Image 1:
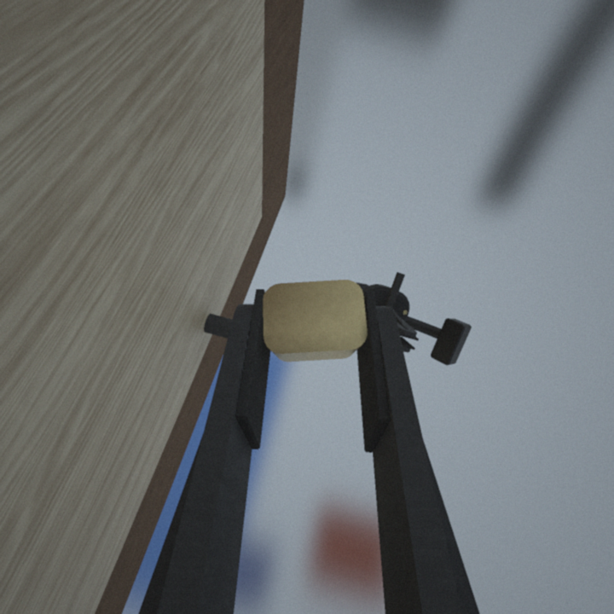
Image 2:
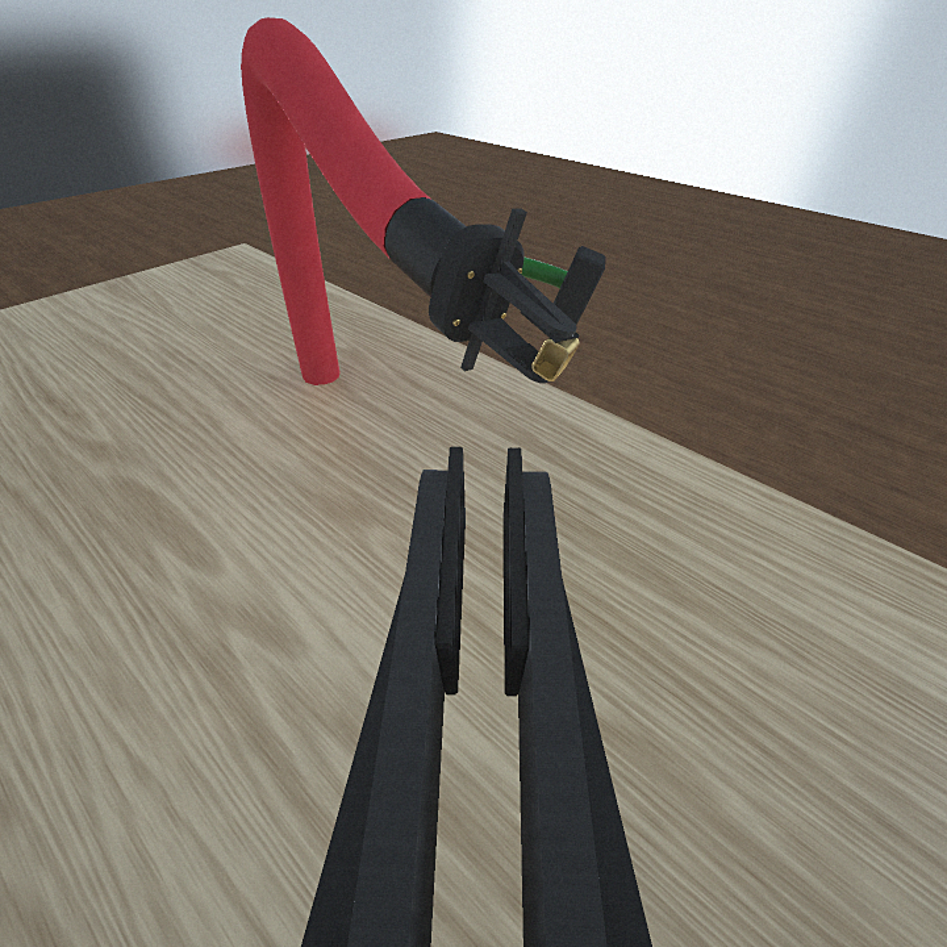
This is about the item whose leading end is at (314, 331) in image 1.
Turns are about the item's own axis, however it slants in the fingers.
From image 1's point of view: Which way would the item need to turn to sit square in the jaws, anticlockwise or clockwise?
clockwise
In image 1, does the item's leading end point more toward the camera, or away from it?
away
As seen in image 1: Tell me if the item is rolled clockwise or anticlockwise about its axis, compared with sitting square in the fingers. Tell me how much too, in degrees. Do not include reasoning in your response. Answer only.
4.5 degrees anticlockwise
